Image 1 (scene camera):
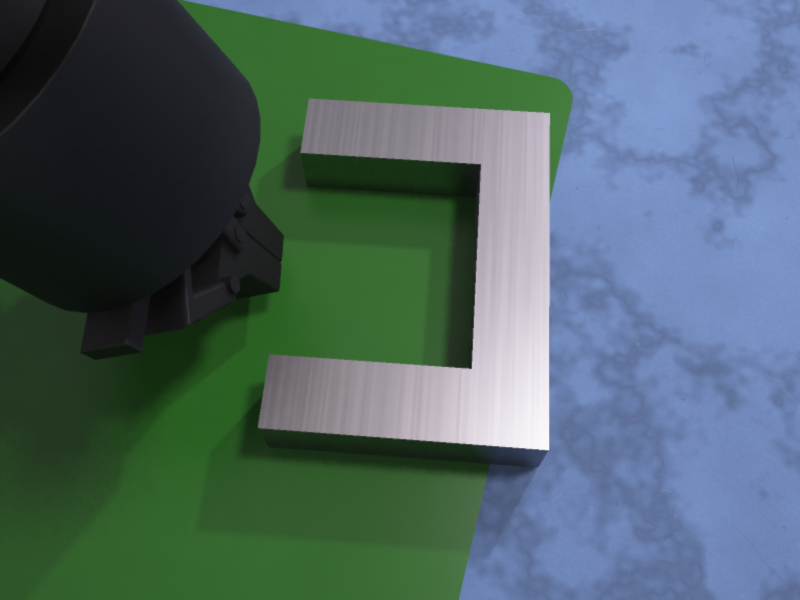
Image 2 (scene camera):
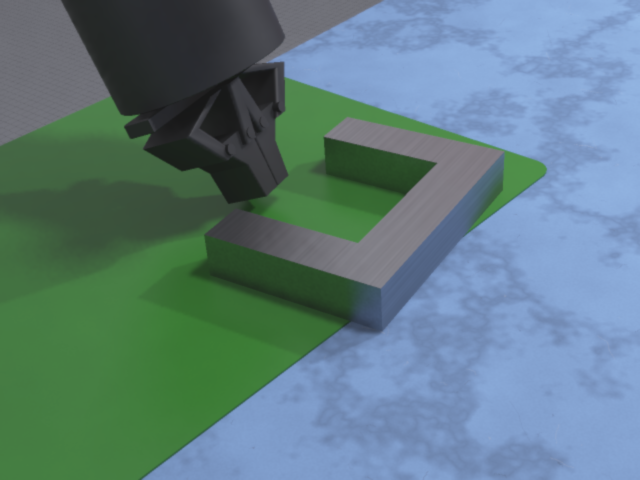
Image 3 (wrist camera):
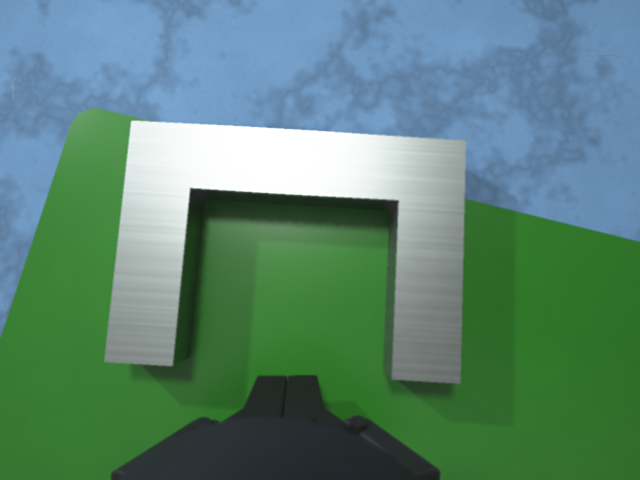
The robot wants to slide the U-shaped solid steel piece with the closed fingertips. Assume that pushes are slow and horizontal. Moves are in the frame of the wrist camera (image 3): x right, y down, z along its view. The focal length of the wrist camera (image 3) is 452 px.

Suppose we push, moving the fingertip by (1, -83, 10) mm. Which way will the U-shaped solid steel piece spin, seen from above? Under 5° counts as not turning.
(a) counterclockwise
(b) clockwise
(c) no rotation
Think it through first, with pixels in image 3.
The push goes from (288, 404) to (292, 152).
In image 3, it goes mostly up.
The center of mass is at (293, 225).
The push's line passes through the center of mass.
Pushing up, through the center of mass, slides it with almost no turn.
Answer: c

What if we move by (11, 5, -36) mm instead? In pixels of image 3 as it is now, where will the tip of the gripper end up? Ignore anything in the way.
(323, 477)
